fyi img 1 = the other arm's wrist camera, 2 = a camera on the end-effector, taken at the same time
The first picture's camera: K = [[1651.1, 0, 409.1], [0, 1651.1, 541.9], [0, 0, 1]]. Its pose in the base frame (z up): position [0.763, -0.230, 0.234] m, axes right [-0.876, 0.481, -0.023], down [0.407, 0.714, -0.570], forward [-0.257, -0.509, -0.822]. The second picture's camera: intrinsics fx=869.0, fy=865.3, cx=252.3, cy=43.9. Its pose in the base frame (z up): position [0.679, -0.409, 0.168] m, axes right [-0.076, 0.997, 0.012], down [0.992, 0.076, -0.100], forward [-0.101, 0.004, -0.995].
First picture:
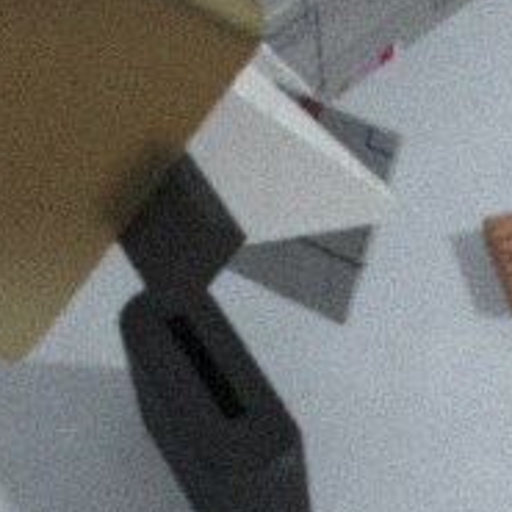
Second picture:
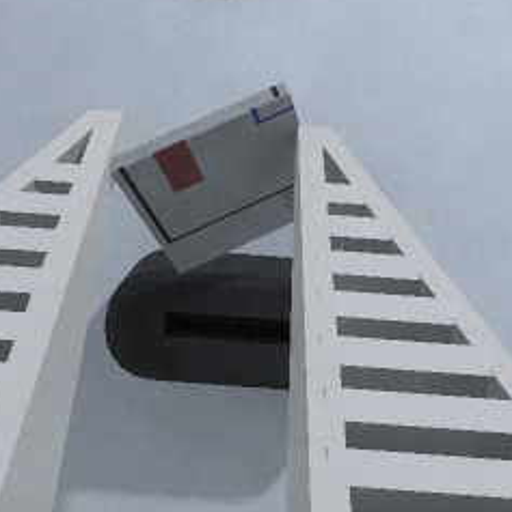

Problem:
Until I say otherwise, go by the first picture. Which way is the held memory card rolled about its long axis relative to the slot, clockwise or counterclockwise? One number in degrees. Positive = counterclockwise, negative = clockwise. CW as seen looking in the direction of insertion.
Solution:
+29.1
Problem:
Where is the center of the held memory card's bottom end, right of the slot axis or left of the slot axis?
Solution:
right
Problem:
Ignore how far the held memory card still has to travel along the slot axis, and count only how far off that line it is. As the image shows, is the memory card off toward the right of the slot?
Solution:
Yes
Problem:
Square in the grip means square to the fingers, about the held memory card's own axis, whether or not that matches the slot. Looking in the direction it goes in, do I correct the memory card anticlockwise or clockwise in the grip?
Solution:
clockwise
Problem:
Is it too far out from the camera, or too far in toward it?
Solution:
Too far out from the camera, 5.5 mm.
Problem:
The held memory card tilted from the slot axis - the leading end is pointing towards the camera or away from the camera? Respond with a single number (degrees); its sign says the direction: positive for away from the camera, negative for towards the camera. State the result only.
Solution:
-25.5
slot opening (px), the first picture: (204,364)
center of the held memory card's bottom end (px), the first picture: (285,295)
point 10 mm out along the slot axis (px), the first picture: (196,324)
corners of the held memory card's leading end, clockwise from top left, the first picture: (222,268), (229,266), (348,324), (342,326)
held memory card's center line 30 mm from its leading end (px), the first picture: (335,120)
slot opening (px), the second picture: (245,330)
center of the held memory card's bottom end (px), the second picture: (250,235)
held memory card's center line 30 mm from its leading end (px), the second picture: (202,134)
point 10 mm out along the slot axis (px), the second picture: (245,345)
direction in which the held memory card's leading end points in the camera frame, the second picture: [0.20, 0.59, 0.78]
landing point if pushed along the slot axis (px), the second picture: (250,229)
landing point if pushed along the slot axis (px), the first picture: (288,327)
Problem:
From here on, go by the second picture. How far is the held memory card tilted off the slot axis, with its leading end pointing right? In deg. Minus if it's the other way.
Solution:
+12.2
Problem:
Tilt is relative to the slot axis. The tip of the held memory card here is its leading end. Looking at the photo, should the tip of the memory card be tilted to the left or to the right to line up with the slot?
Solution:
To the left.
